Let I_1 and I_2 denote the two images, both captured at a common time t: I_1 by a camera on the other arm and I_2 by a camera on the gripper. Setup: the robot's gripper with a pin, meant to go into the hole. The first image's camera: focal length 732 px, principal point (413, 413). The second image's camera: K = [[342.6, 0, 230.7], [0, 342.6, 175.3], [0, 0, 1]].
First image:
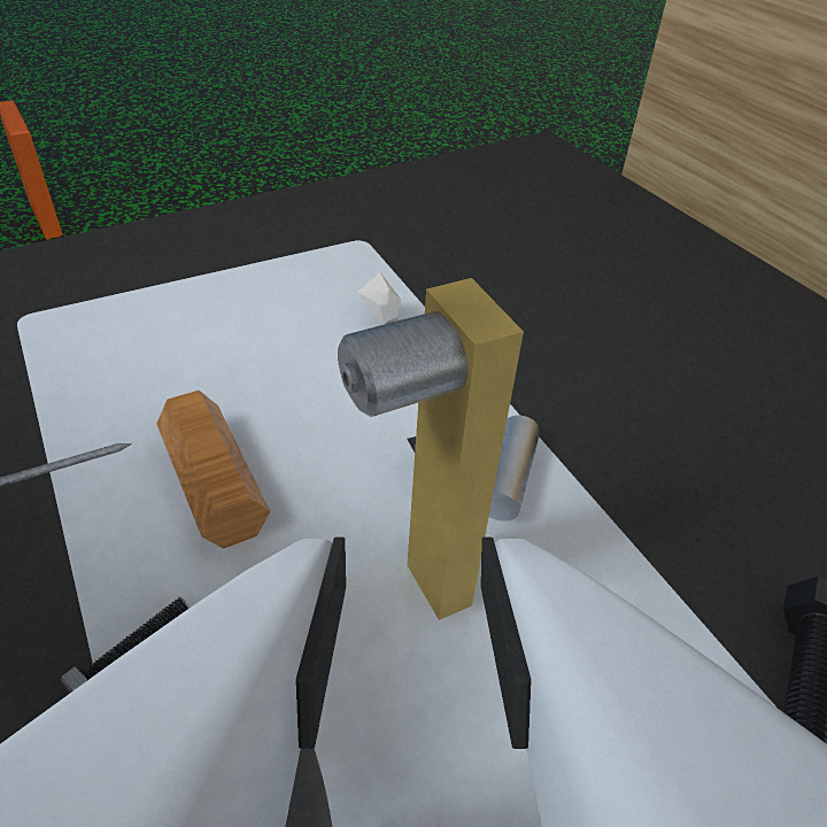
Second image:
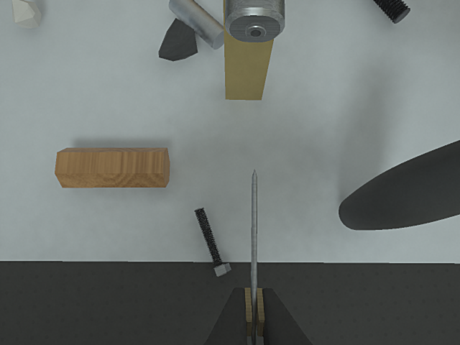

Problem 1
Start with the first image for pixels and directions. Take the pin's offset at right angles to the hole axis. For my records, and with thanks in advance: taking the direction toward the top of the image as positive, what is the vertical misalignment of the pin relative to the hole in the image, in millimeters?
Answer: -1 mm
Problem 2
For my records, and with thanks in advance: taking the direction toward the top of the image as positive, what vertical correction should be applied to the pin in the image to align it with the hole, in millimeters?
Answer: +1 mm
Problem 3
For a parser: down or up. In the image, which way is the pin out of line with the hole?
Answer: down
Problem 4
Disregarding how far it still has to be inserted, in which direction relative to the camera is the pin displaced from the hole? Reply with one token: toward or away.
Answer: away
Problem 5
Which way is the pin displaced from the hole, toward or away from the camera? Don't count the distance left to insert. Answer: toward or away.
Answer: away
